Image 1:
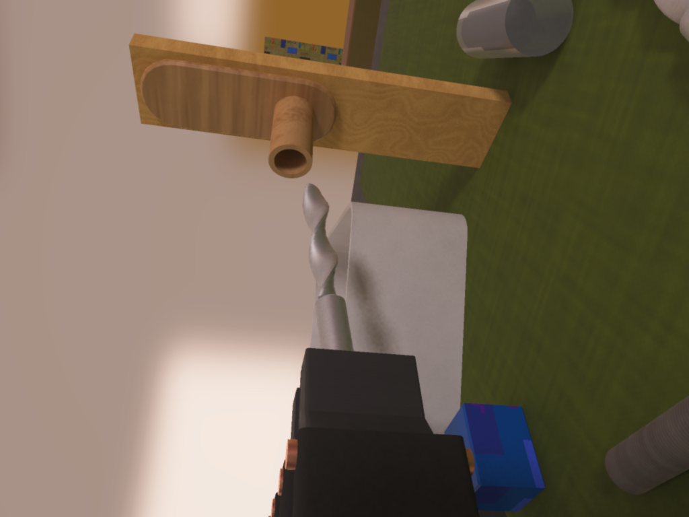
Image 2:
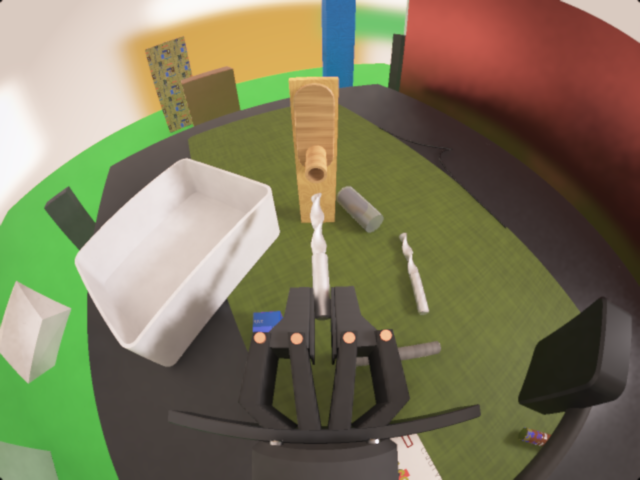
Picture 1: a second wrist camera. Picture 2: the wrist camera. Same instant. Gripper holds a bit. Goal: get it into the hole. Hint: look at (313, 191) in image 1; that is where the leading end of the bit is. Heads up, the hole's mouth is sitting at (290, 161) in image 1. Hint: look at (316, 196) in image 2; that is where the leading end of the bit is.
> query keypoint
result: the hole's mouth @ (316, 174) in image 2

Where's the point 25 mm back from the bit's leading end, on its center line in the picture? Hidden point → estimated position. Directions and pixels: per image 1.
(322, 252)

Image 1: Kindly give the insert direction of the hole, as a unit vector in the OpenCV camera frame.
[-0.01, -0.78, 0.63]

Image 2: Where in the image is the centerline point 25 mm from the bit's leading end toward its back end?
(318, 229)

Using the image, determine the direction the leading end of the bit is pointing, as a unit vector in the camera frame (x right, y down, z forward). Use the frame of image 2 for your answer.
[-0.05, -0.85, 0.53]

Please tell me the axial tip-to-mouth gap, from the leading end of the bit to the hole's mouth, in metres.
0.012

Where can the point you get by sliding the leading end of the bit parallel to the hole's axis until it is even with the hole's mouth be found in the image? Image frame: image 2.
(316, 184)

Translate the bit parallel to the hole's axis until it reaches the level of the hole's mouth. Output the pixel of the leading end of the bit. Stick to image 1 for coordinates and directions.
(314, 165)

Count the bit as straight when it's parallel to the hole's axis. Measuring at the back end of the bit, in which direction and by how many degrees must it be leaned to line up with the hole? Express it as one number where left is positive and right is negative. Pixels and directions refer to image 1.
+7°

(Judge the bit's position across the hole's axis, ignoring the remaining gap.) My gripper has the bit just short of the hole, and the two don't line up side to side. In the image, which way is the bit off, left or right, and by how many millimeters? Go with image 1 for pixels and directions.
Right, 8 mm

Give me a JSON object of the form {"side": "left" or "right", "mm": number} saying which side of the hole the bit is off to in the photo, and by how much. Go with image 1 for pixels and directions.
{"side": "right", "mm": 8}

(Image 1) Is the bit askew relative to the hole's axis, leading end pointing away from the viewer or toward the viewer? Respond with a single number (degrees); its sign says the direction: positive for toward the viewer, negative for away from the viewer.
-2

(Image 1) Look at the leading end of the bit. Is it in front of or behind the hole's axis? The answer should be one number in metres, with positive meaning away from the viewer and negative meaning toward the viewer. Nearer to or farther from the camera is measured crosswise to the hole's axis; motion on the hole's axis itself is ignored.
+0.001
